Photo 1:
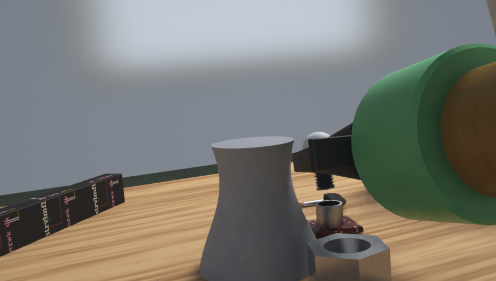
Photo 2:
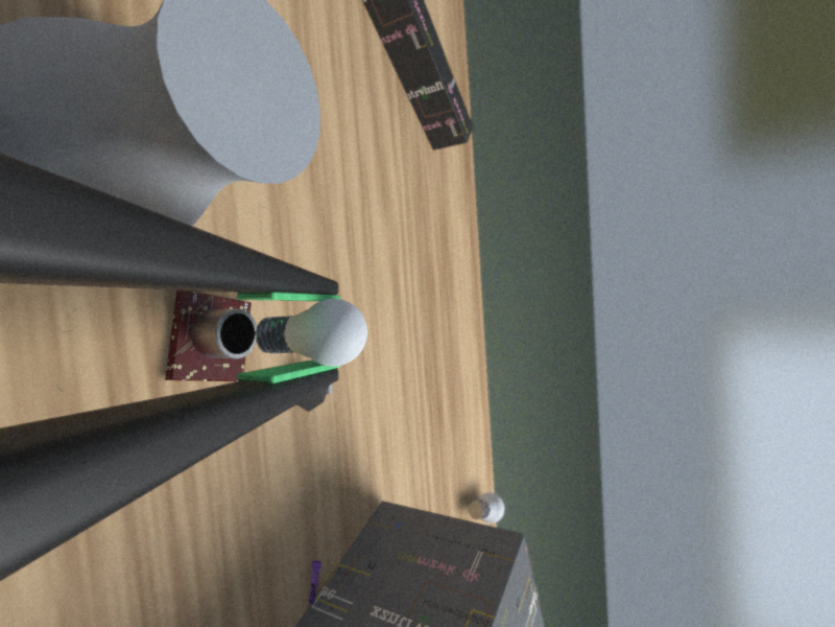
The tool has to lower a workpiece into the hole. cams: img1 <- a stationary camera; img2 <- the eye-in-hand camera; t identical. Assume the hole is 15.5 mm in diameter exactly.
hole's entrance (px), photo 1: (329, 203)
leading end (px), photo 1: (325, 189)
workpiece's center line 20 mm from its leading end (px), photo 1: (321, 161)
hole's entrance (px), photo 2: (238, 333)
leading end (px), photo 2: (266, 335)
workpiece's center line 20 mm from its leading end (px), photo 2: (311, 333)
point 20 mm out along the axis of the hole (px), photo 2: (275, 334)
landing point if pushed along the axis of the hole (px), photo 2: (250, 335)
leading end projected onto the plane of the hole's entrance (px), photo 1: (326, 201)

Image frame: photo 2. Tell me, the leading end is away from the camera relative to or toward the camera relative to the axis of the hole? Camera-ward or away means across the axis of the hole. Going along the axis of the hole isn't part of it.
away

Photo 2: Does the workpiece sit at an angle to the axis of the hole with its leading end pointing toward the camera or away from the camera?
toward

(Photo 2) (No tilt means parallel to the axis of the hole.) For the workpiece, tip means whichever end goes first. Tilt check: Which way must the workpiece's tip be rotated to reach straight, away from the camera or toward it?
The tip must be rotated 9° away from the camera.
